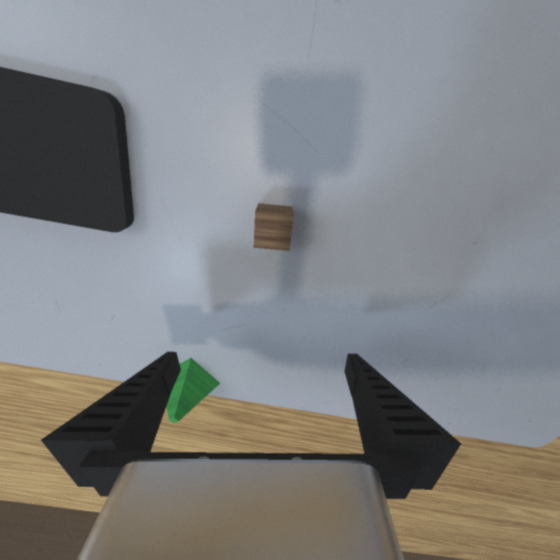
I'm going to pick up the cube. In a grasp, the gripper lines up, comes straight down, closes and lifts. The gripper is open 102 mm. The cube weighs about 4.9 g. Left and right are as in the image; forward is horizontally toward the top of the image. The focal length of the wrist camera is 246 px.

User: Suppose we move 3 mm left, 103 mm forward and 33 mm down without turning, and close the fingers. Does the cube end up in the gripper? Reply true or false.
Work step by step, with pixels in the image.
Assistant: Open fingertips: (157, 172) and (349, 174)
Their height above the table: 7 mm
Way in: clear.
Between the pads: nothing. They close 9 mm to the side of it.
Answer: false
